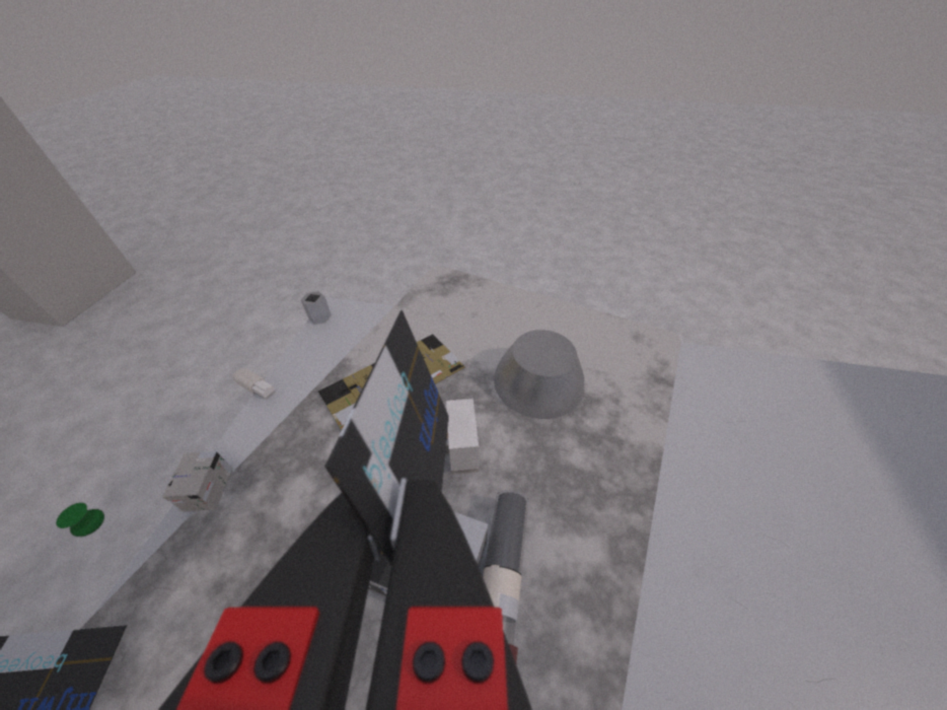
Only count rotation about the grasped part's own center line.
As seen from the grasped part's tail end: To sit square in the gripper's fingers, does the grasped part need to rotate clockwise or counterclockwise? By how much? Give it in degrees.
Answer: Clockwise, 18 degrees
